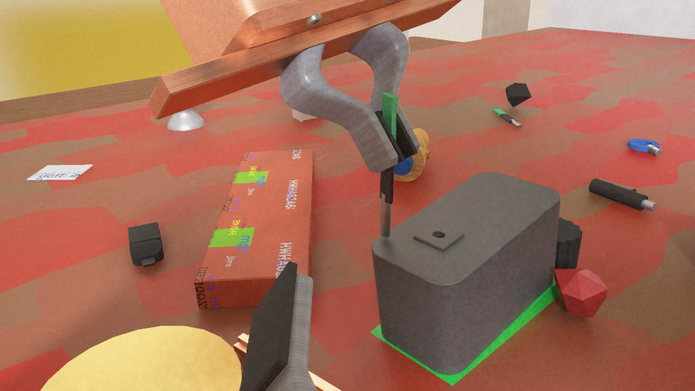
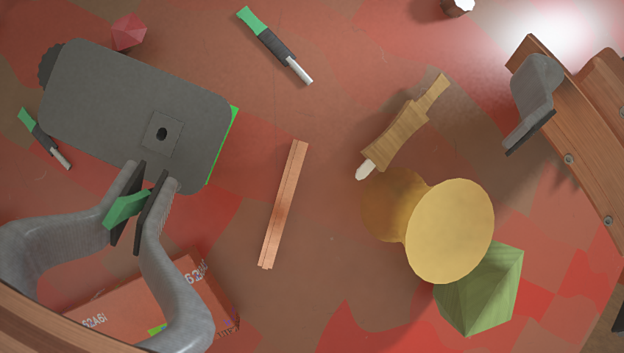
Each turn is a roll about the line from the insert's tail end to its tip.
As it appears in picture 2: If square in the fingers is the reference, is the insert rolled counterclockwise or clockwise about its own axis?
clockwise

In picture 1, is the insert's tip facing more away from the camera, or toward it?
away
